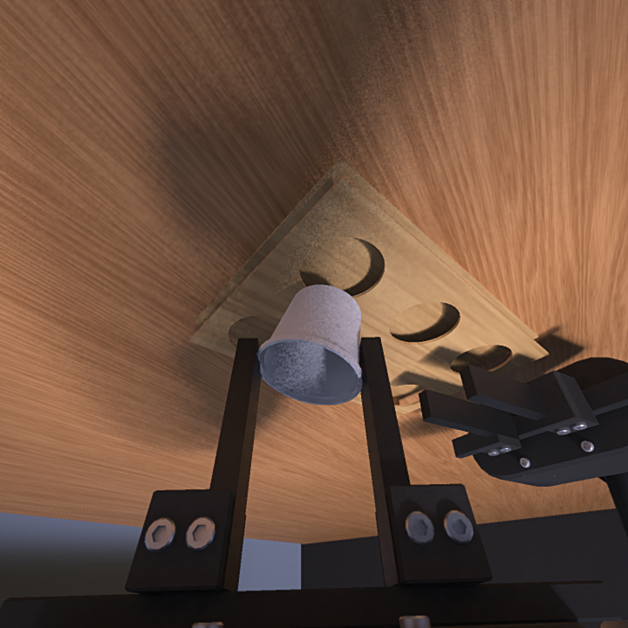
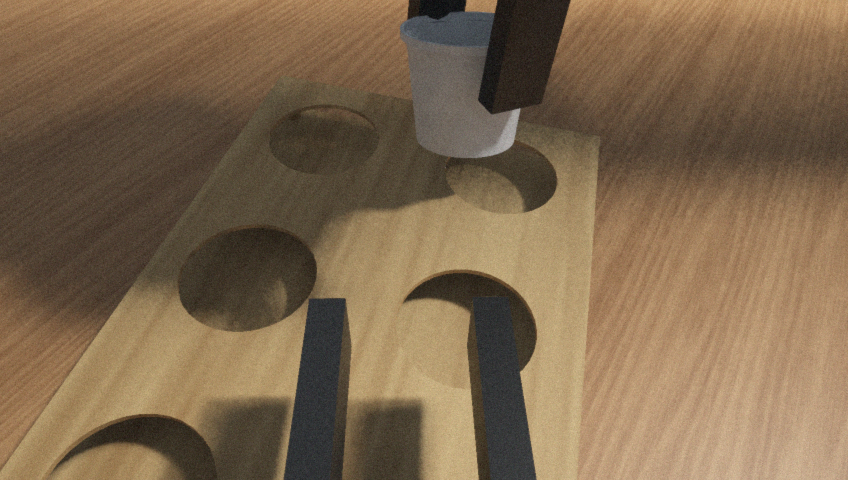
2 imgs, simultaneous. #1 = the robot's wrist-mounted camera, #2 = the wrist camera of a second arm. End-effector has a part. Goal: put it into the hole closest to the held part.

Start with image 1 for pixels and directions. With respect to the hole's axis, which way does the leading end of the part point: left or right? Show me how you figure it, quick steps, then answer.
Leading end at (326, 311)
30 mm back along its center line: (307, 373)
If it were straight, that would be at (331, 379)
The difference has a component of 22.2 px left
At about 2.95 px/mm, that's 22.2 / 2.95 = 7.5 mm
Its back end leans asin(7.5 / 30) = 14° that way, so its leading end points right
Final answer: Right

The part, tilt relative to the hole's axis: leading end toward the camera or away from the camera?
Away

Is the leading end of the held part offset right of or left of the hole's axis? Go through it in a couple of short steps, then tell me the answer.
Leading end at (326, 311), hole at (342, 272)
Gap along the axis ≈ 12.1 mm
Pushed straight in, it lands at (324, 290)
Its miss has a component of 19.6 px left
Scale that way ≈ 2.42 px/mm
Offset = 19.6 / 2.42 = 8.1 mm
Final answer: Left

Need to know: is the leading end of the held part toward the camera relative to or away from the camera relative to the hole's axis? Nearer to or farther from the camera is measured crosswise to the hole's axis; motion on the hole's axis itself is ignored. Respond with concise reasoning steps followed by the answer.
Image 1: leading end at (326, 311), hole at (342, 272)
Image 2: leading end at (465, 136), hole at (501, 173)
Let g be the gap along the axis, d the offset away from image 1's camera, and s the offset to the right in image 1
s ≈ -8.1 mm
In image 1 it looks 14.8 mm out along the axis: 0.69 g + 0.73 d + 0.03 s = 14.8
In image 2 it looks 8.3 mm out along the axis: 0.75 g - 0.48 d - 0.45 s = 8.3
Solving: g = 12.1 mm, d = 9.2 mm
Final answer: Away
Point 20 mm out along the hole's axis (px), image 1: (347, 309)
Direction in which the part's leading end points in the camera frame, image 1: [0.22, -0.68, 0.70]
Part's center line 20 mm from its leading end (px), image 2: (468, 68)
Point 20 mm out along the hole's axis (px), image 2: (512, 120)
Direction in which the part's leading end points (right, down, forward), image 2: [0.00, 0.83, 0.55]
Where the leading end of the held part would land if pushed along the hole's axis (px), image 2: (460, 168)

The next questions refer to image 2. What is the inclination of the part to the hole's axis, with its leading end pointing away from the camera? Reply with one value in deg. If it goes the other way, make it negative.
-15
